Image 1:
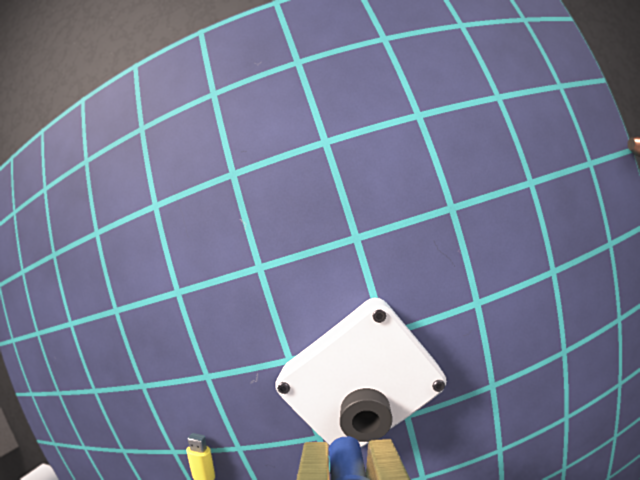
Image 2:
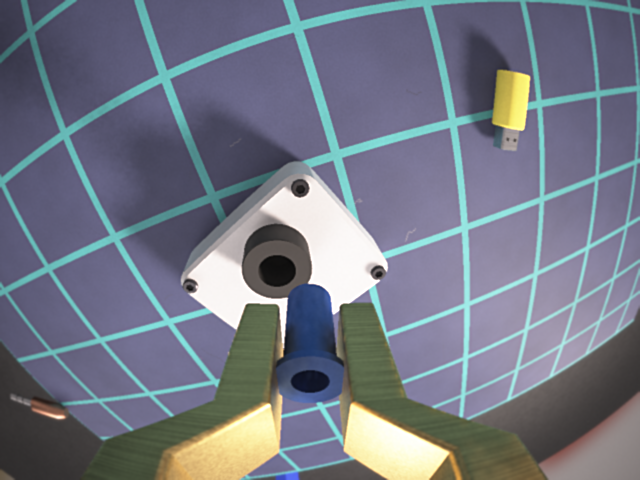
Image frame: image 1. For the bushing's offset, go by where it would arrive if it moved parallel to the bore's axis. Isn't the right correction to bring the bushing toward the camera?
Yes

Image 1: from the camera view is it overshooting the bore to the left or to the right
to the left

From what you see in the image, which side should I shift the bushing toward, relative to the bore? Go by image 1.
The right

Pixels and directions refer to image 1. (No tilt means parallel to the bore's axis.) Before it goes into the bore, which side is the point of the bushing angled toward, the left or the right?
It's angled toward the left.

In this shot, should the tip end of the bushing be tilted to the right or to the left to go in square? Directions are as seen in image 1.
It should be tilted to the right.
